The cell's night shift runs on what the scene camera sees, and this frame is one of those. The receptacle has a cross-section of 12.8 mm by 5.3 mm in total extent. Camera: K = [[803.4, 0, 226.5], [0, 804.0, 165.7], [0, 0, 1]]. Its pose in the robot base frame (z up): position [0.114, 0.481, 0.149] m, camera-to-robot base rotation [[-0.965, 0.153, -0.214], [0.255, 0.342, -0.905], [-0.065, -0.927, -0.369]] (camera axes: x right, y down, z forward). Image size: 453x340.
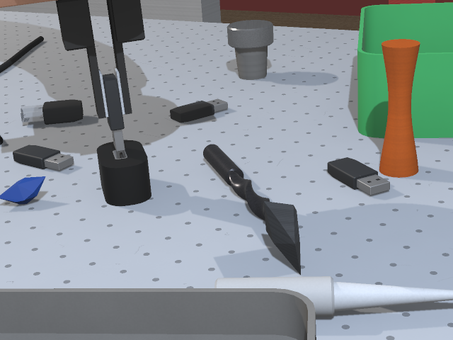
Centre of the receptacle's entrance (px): (119, 154)
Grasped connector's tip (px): (119, 147)
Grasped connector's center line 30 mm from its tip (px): (111, 92)
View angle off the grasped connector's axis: 70.4 degrees
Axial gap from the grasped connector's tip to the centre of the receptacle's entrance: 0.2 cm
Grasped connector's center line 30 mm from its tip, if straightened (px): (112, 92)
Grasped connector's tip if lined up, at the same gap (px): (119, 150)
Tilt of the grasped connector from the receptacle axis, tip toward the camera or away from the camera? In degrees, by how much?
0.0 degrees
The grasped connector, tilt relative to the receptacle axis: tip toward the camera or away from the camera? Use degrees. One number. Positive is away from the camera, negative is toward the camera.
0.0
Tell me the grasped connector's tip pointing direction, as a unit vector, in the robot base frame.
[-0.03, 0.00, -1.00]
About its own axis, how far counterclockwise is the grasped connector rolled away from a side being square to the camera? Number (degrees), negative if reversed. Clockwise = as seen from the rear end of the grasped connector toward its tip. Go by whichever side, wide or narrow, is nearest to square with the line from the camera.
4.5
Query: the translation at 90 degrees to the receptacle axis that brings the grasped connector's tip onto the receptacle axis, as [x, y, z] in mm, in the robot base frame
[0.6, 4.5, 0.0]
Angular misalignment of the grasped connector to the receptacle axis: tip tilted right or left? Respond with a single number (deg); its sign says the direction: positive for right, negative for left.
1.5
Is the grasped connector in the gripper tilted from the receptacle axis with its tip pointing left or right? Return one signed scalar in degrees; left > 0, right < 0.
-1.5
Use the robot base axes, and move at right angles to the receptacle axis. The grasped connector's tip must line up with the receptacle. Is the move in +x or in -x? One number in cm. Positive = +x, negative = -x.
0.1
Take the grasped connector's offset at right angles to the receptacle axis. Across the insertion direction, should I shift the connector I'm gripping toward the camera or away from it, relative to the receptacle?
I should shift it toward the camera.
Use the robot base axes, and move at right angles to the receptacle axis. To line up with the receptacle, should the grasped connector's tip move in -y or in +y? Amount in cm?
+y, 0.4 cm
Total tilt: 1.5 degrees
